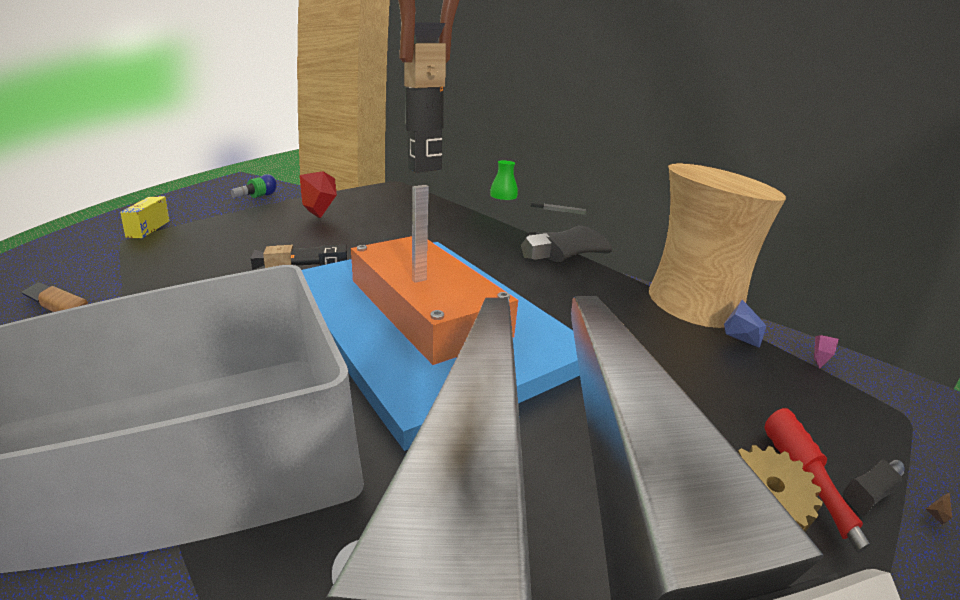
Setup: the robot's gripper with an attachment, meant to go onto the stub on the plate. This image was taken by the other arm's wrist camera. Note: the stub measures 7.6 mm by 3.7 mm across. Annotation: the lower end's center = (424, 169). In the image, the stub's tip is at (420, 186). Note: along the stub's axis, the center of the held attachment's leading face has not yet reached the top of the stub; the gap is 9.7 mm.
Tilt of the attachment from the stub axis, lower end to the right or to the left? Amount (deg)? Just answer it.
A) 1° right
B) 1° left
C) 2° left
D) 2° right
D
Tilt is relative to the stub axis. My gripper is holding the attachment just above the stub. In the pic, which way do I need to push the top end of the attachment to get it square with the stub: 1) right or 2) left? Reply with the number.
1
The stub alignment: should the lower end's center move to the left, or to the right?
Left
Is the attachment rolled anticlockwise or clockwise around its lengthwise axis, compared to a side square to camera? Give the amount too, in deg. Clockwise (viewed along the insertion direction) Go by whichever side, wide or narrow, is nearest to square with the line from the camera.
22° anticlockwise
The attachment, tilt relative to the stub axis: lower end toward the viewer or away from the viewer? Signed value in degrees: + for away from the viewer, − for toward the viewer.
+1
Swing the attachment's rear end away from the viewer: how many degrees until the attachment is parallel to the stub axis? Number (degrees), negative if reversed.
+1
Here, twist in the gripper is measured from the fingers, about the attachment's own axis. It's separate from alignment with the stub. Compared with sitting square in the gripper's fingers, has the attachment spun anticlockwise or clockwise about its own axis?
Clockwise
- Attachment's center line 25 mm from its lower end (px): (424, 119)
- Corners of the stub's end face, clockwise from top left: (412, 186), (425, 184), (429, 186), (415, 188)
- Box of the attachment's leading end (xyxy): [407, 165, 442, 173]
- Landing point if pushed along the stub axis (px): (424, 187)
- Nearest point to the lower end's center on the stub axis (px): (421, 167)
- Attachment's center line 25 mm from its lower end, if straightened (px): (426, 118)
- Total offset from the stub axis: 3.4 mm
